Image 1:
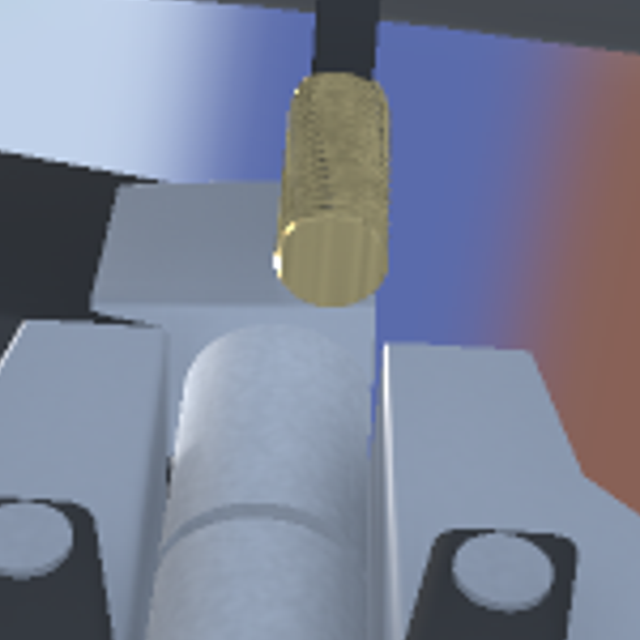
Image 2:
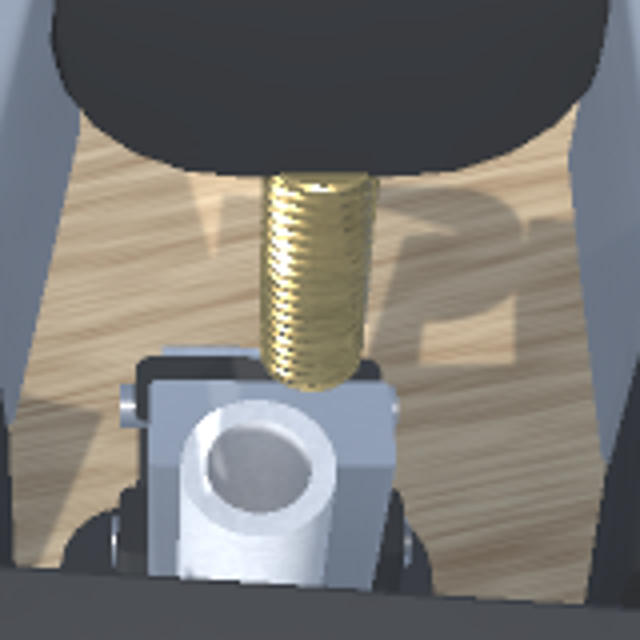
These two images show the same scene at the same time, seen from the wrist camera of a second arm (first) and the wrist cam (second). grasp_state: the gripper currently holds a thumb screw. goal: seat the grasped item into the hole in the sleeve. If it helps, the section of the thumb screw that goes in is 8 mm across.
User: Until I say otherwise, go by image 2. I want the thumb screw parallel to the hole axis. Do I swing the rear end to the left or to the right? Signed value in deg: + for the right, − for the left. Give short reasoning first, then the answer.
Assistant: Tip at (310, 351)
30 mm back along its center line: (327, 60)
If it were straight, that would be at (342, 60)
The difference has a component of 14.9 px to the left
At about 15.83 px/mm, that's 14.9 / 15.83 = 0.9 mm
Its rear end leans asin(0.9 / 30) = 2° that way, so its tip points to the right
So: 2

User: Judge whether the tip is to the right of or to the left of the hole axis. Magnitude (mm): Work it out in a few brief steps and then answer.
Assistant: Tip at (310, 351), hole at (258, 465)
Gap along the axis ≈ 10.8 mm
Pushed straight in, it lands at (301, 433)
Its miss has a component of 39.8 px to the right
Scale that way ≈ 12.67 px/mm
Offset = 39.8 / 12.67 = 3.1 mm
So: right, 3.1 mm

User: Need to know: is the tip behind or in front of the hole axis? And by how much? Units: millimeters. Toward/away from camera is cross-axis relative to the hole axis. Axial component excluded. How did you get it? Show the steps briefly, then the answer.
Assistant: Image 2: tip at (310, 351), hole at (258, 465)
Image 1: tip at (331, 263), hole at (277, 399)
Let g be the gap along the axis, d the offset away from image 2's camera, and s the offset to the right in image 2
s ≈ 3.1 mm
In image 2 it looks 8.6 mm out along the axis: 0.55 g + 0.84 d - 0.02 s = 8.6
In image 1 it looks 2.9 mm across the axis (right is positive): 0.99 d - 0.12 s = 2.9
Solving: g = 10.7 mm, d = 3.3 mm
So: behind, 3.3 mm
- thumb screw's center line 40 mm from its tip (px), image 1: (344, 10)
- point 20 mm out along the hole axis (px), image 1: (291, 227)
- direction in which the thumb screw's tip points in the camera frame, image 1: [-0.08, 0.62, -0.78]
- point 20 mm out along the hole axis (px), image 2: (271, 304)
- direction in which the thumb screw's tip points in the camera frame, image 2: [-0.02, 0.76, 0.66]
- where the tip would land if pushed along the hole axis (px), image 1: (326, 360)
